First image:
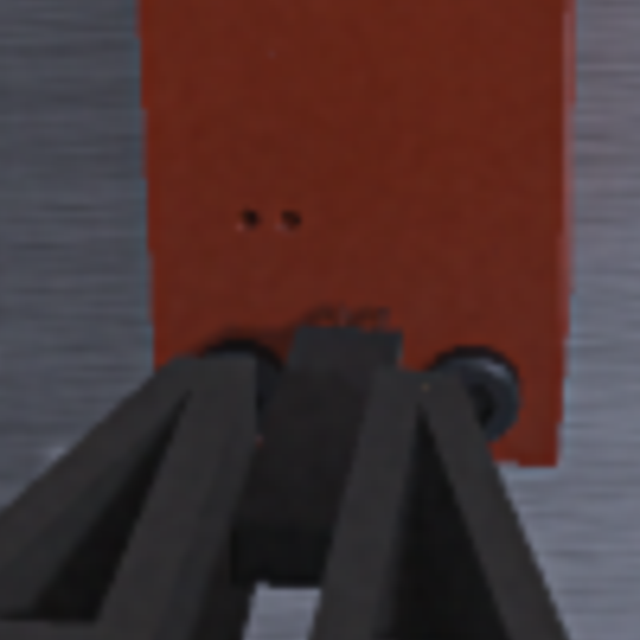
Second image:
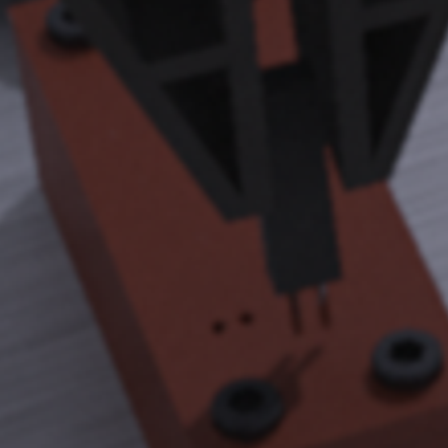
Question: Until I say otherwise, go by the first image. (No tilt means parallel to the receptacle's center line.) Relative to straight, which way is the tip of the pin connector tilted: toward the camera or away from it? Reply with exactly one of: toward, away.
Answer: away

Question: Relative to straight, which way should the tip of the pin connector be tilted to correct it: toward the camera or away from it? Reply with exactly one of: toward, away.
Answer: toward

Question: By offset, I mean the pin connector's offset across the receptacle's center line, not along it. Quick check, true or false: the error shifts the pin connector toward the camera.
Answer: False

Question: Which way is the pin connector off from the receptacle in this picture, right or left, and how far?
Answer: Right, 7.2 mm

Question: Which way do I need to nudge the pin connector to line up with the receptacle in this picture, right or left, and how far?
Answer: Left, 7.2 mm
